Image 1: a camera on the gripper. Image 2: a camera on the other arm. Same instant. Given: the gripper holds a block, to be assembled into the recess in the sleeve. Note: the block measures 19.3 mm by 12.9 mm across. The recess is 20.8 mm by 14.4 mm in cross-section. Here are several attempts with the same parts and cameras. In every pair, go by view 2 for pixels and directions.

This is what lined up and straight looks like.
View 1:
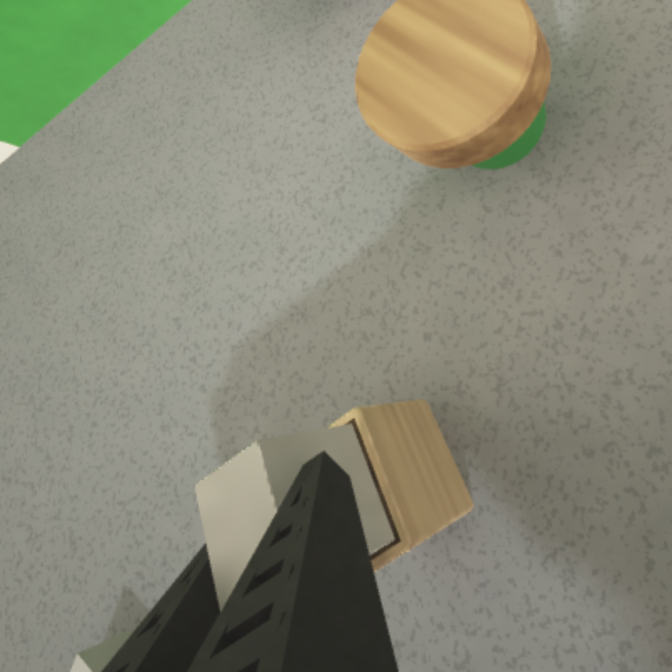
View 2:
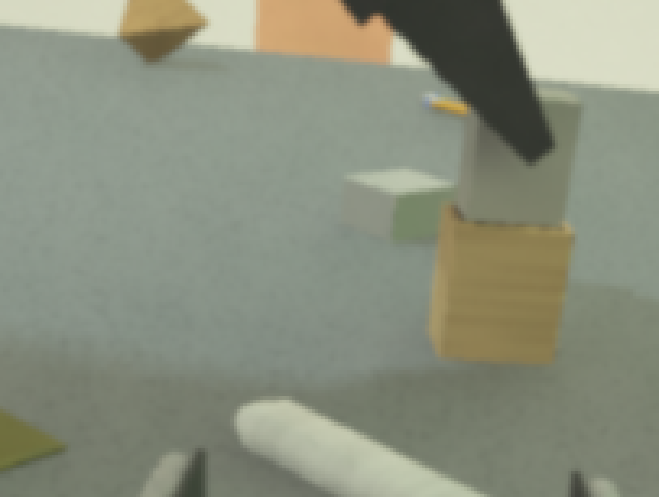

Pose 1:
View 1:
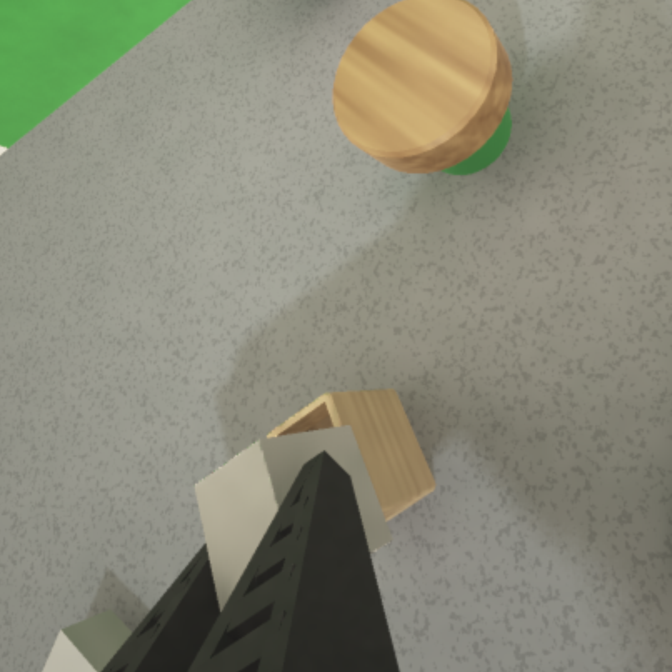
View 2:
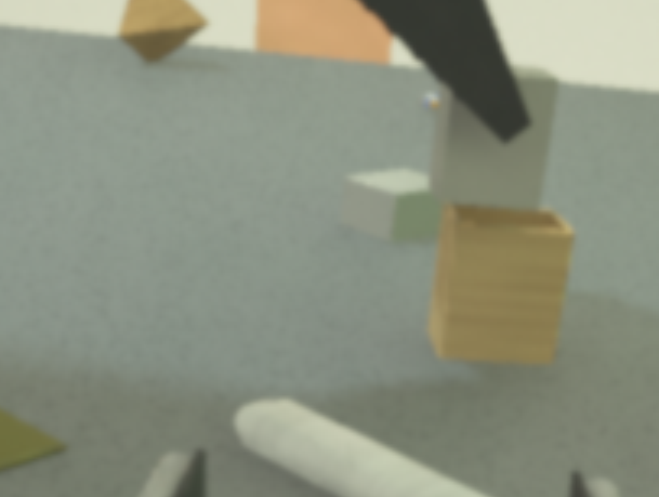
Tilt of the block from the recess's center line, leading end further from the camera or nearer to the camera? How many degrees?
0°

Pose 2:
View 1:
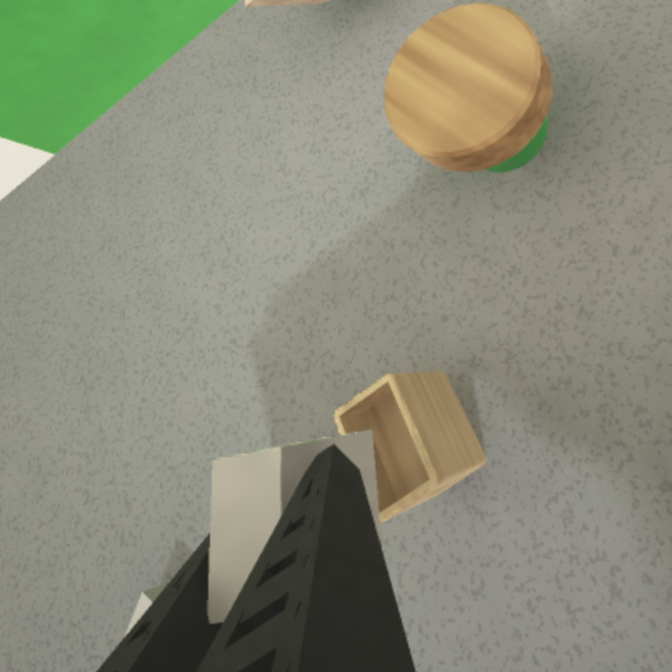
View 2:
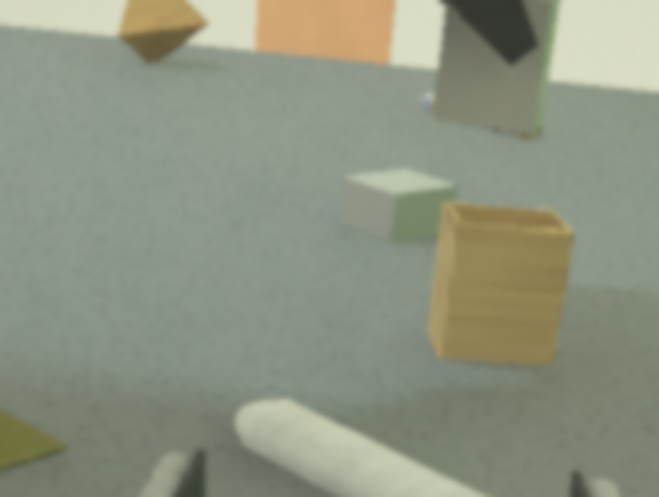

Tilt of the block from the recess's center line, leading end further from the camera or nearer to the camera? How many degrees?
0°

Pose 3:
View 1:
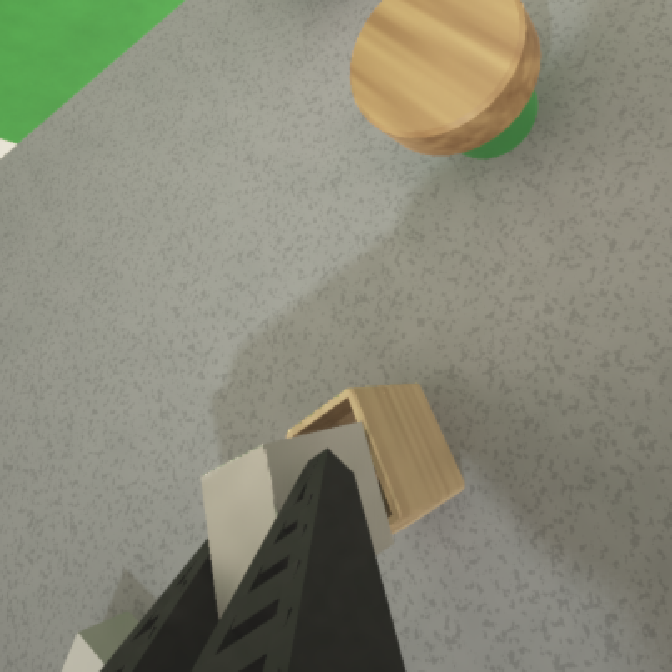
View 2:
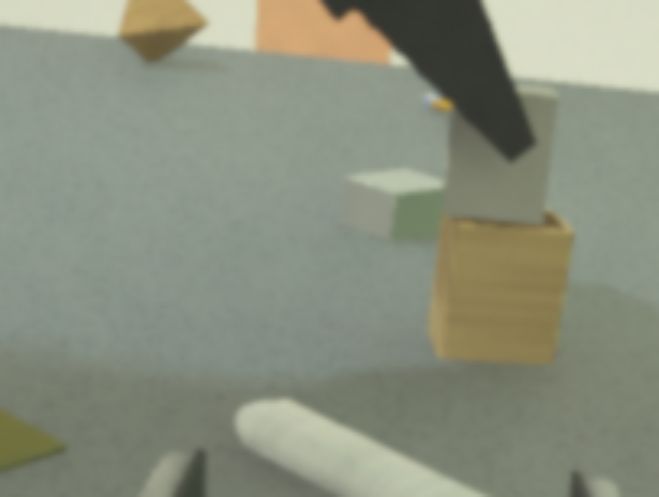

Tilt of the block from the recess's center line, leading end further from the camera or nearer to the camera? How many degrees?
Nearer, 2°
